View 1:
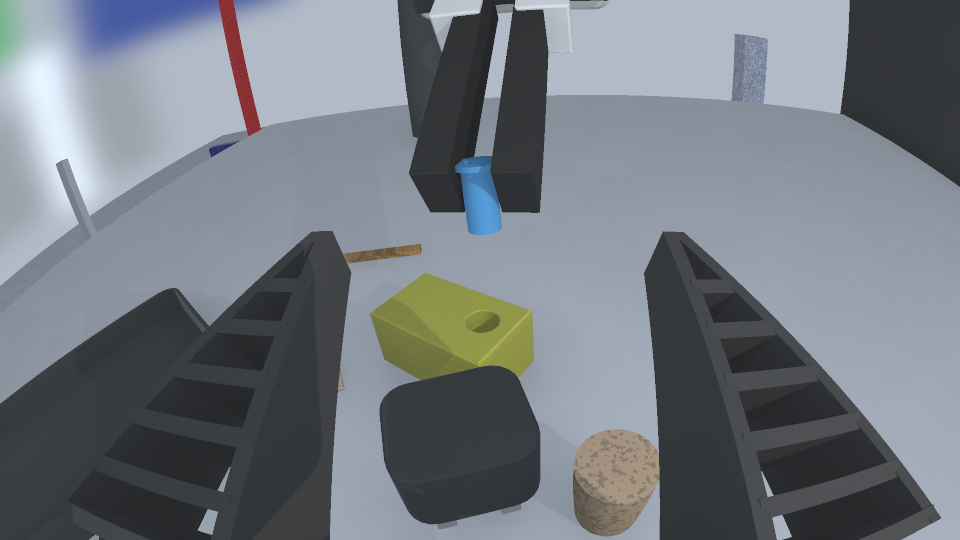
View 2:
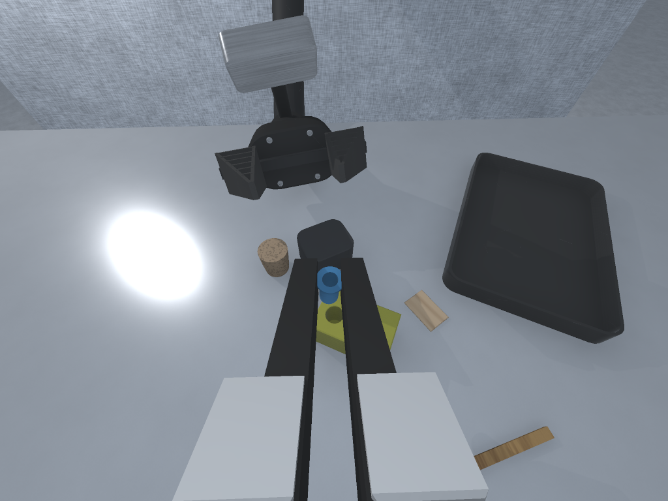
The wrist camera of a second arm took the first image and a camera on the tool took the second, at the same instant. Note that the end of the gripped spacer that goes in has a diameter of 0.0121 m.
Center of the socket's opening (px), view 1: (482, 320)
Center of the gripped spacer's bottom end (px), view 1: (484, 228)
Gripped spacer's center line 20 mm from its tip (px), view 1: (478, 174)
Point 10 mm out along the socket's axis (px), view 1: (480, 300)
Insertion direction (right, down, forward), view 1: [0.10, 0.84, 0.54]
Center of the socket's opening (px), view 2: (334, 314)
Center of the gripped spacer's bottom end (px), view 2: (328, 294)
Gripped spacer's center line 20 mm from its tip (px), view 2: (329, 282)
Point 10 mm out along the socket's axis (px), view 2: (334, 309)
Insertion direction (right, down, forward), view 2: [-0.01, 0.59, 0.81]
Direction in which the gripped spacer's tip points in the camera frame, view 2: [-0.05, 0.50, 0.86]
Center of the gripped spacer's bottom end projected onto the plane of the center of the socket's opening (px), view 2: (329, 319)
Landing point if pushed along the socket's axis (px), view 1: (494, 315)

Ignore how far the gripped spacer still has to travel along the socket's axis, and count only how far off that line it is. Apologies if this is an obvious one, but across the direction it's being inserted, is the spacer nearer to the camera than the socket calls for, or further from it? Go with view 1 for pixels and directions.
further

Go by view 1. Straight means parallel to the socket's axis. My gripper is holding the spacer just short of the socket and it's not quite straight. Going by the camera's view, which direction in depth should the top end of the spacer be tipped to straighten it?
Toward the camera

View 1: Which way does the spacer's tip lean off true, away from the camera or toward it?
Toward

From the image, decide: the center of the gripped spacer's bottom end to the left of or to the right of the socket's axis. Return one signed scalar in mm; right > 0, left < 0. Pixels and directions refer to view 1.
+5

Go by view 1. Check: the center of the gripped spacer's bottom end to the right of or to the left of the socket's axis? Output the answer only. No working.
Right

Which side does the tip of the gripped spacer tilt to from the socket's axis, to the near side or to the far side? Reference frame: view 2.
Far side

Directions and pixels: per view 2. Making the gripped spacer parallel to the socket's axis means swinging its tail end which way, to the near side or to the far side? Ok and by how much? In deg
Far side, 6°
